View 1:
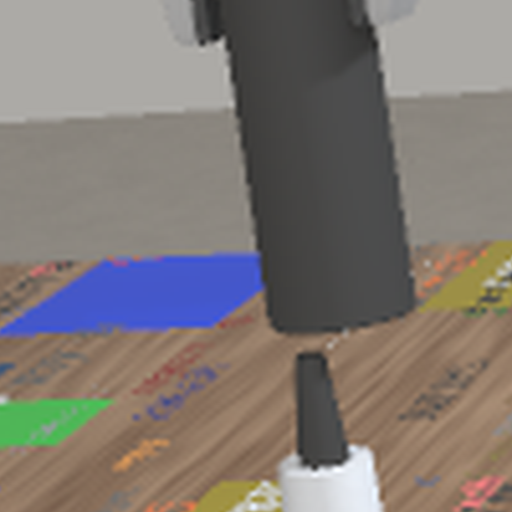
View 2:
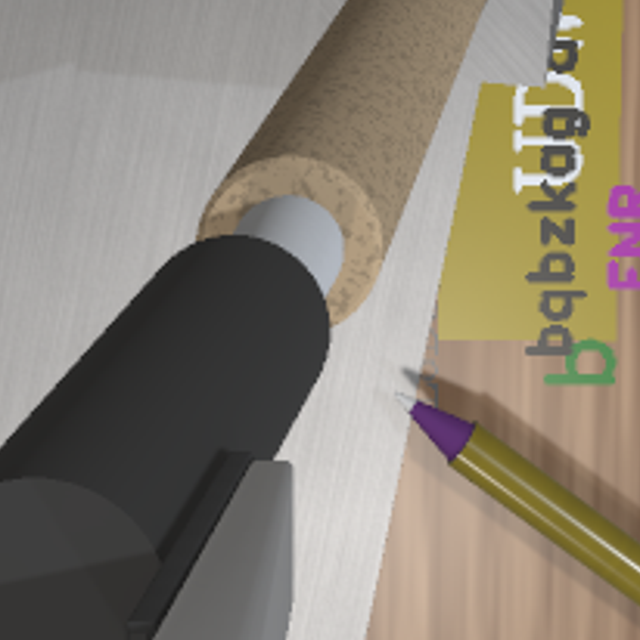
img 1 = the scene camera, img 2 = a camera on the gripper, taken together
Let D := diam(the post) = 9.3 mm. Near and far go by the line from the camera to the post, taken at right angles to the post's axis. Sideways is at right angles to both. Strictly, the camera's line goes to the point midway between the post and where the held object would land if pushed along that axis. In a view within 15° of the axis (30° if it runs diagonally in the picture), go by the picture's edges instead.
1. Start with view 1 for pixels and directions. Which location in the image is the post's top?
(309, 355)

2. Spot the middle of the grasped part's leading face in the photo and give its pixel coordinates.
(343, 317)

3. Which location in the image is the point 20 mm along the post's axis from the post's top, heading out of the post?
(276, 134)

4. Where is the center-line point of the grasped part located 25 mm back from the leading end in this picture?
(301, 41)

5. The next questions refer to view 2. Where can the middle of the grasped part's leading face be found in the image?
(234, 329)

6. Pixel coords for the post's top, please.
(216, 384)

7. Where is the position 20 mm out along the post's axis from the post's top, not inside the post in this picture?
(133, 540)

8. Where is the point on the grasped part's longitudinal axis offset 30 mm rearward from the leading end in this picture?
(83, 543)

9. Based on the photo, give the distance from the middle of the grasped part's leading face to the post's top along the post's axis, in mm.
1.9 mm

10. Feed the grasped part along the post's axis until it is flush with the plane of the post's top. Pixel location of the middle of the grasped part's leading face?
(241, 317)

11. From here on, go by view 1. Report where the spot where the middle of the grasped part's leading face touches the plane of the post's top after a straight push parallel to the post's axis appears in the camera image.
(346, 338)

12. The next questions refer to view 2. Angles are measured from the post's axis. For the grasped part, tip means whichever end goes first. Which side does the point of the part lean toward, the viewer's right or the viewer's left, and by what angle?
The viewer's right, 3°

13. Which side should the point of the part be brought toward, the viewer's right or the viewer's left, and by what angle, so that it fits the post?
The viewer's left, 3°

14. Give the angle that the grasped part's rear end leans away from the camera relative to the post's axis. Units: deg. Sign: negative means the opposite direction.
-2

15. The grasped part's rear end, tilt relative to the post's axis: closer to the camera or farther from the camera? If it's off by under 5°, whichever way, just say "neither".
neither

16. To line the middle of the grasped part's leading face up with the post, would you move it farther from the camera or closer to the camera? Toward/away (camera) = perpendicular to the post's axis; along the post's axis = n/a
Farther

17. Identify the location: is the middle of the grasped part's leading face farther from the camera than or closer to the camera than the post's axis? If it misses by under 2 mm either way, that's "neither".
Closer
